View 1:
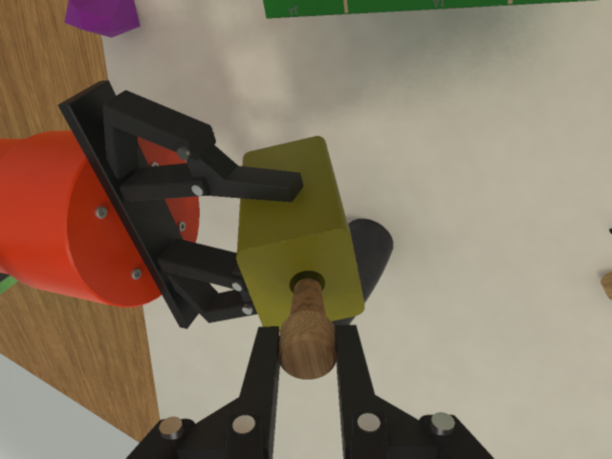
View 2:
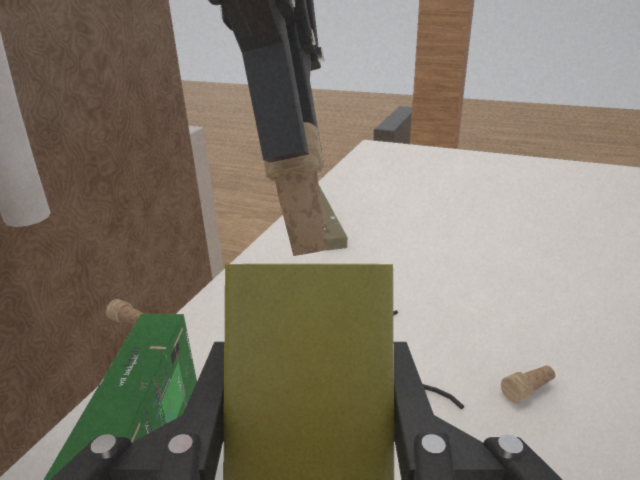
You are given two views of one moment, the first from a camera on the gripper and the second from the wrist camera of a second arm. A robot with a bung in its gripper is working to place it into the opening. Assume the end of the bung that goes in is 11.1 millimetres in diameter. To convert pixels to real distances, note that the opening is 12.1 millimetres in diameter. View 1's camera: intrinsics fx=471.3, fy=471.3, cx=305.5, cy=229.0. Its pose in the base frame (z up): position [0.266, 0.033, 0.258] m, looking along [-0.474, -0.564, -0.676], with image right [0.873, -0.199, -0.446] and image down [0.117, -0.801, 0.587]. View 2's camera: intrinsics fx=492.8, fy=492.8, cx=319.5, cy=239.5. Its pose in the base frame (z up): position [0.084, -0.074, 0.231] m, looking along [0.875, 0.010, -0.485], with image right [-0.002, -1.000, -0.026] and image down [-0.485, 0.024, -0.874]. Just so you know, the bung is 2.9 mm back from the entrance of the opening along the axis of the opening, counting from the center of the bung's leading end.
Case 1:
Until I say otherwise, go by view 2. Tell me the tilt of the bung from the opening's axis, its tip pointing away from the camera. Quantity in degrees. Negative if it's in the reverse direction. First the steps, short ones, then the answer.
If it were straight, the bung would be seen about 91° from end-on
It's seen about 88° from end-on
Its back end leans 91 - 88 = 3° closer to the camera, so its tip points farther from the camera
Final answer: 3
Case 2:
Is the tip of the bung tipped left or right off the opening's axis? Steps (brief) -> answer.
Tip at (309, 253)
20 mm back along its center line: (296, 178)
If it were straight, that would be at (309, 177)
The difference has a component of 13.3 px left
At about 3.77 px/mm, that's 13.3 / 3.77 = 3.5 mm
Its back end leans asin(3.5 / 20) = 10° that way, so its tip points right
Final answer: Right
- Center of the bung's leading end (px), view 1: (307, 289)
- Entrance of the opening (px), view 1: (307, 284)
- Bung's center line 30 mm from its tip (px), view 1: (307, 352)
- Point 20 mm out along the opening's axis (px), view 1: (312, 329)
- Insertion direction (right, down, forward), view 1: [-0.08, -0.58, 0.81]
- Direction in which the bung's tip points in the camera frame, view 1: [0.01, -0.44, 0.90]
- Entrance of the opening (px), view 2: (310, 263)
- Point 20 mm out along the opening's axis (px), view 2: (310, 188)
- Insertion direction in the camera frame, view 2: [0.00, 1.00, -0.04]
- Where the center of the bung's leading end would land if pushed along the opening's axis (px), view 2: (309, 263)
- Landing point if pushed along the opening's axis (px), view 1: (307, 284)
